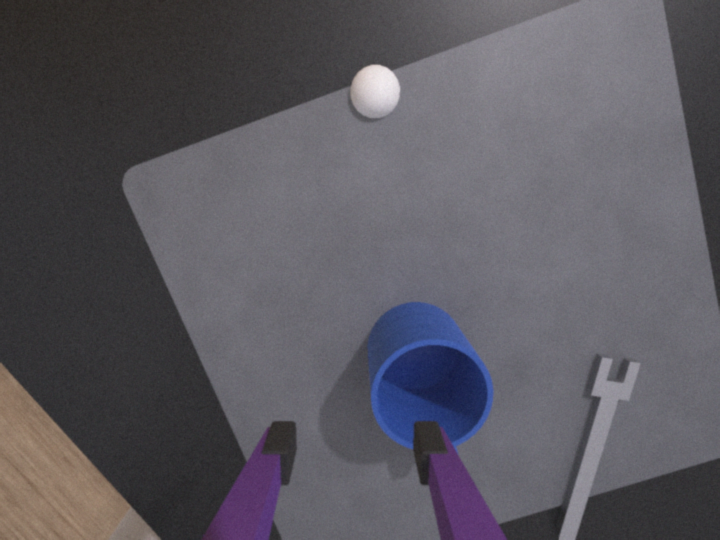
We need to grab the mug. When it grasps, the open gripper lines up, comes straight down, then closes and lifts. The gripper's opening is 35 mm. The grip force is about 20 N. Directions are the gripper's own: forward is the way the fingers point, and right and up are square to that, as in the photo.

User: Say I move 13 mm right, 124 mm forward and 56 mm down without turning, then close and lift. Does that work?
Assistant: Yes
